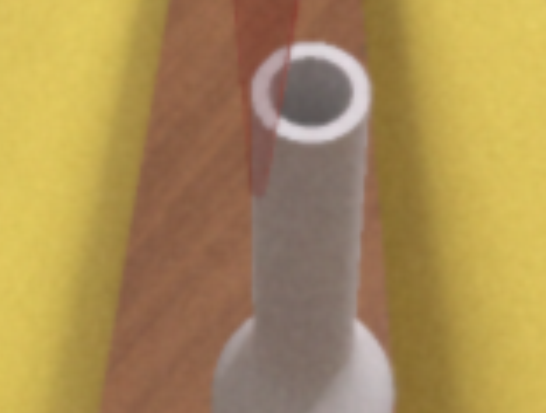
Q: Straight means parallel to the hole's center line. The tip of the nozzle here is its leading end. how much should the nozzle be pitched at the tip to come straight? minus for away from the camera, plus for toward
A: +2°
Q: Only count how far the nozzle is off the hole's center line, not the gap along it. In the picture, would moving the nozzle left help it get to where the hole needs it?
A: No
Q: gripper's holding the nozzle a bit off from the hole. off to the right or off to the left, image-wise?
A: to the left
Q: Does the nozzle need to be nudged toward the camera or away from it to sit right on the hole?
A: Away from it
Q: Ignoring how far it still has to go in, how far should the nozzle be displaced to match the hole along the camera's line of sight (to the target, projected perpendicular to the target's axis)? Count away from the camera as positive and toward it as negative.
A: +11.9 mm
